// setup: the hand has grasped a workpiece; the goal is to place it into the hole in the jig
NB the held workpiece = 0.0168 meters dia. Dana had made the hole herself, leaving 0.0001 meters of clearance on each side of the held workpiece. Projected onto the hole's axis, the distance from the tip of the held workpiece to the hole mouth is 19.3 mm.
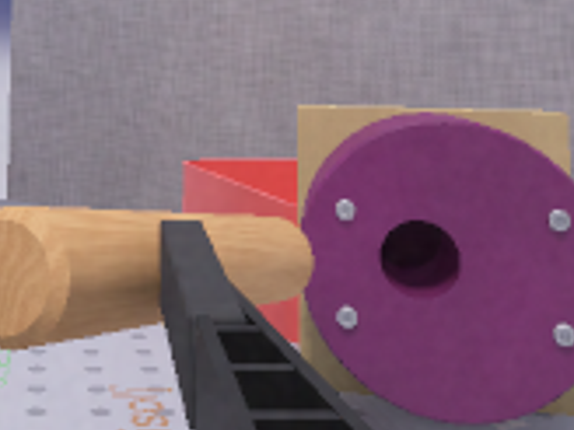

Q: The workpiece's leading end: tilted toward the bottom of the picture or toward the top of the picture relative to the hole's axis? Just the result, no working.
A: Down
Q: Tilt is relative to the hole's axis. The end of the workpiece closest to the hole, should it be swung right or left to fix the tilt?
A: It should be swung left.
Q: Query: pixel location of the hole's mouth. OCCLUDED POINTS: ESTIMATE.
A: (420, 259)
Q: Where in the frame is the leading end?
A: (276, 258)
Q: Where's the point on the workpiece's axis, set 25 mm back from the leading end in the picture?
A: (231, 261)
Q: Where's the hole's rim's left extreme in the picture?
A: (379, 257)
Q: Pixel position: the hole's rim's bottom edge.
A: (421, 299)
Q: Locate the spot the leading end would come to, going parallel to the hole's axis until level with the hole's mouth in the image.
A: (279, 241)
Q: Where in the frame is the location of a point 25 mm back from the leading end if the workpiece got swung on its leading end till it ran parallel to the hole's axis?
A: (270, 285)
